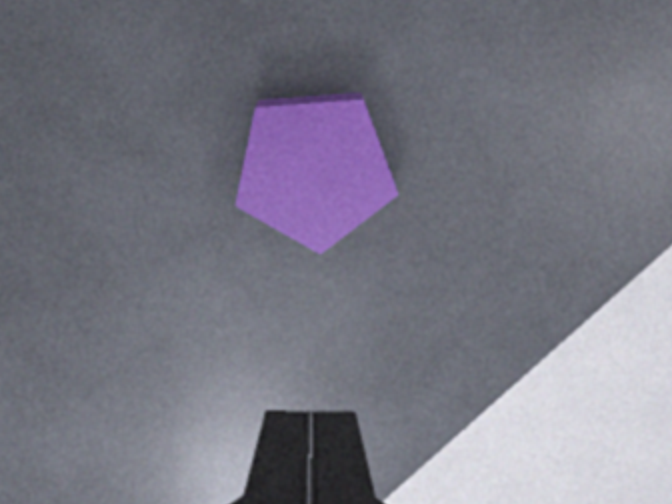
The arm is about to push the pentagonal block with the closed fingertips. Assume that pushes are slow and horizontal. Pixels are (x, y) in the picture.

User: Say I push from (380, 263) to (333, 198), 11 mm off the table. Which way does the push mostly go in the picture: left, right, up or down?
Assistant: up

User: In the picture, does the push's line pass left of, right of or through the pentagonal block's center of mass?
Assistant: Through it

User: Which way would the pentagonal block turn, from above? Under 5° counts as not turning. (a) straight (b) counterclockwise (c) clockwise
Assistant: a
